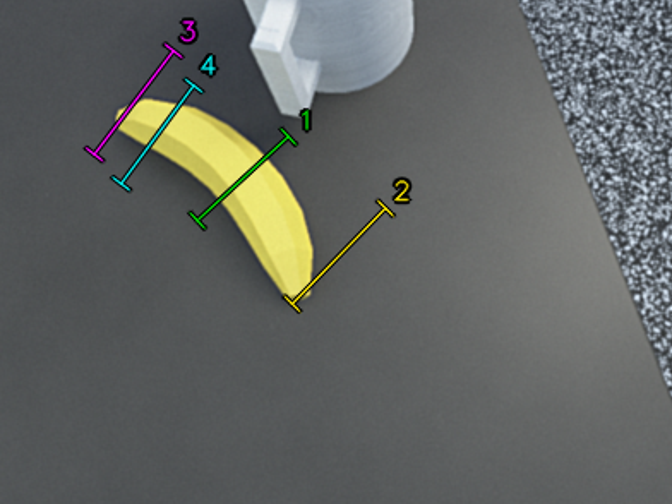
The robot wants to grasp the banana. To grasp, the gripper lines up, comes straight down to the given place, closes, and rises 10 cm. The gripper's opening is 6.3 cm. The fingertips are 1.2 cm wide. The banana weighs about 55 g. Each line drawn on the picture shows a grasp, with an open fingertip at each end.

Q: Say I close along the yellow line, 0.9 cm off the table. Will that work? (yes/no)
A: no
